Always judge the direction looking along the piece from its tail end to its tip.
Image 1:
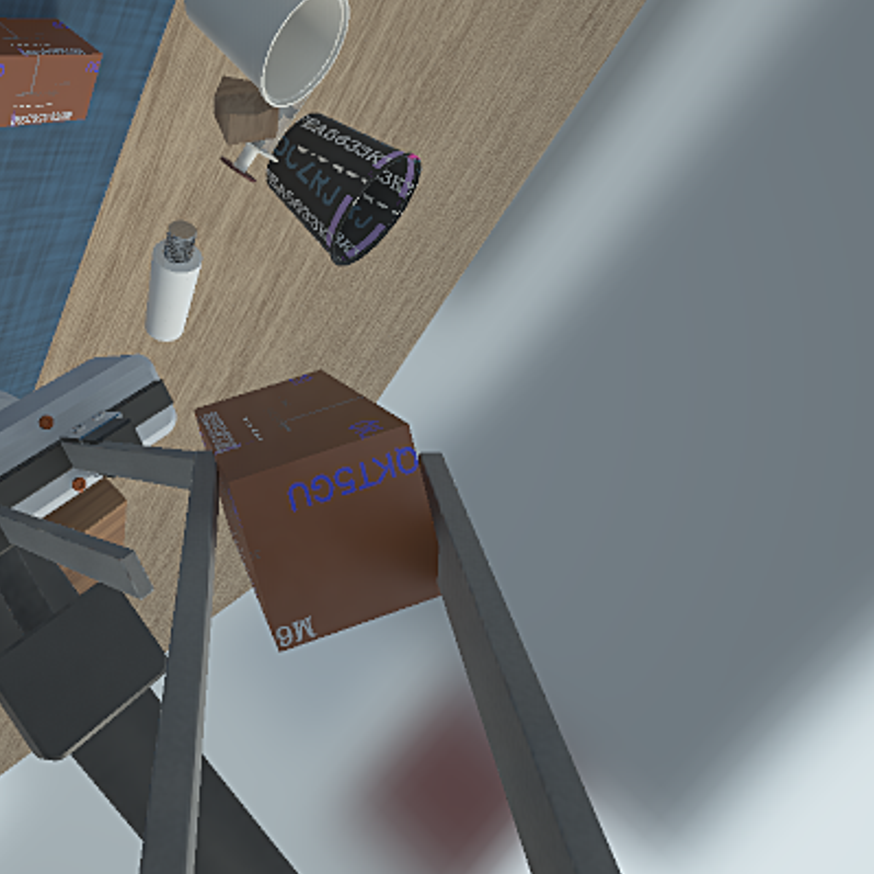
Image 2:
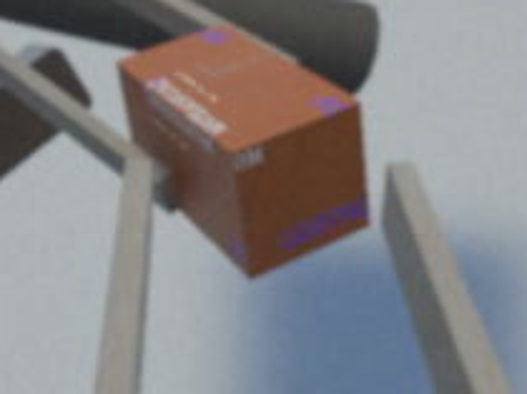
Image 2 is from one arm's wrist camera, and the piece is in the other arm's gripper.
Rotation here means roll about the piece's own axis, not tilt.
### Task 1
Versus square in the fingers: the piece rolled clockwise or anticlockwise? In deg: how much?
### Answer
Anticlockwise, 16°
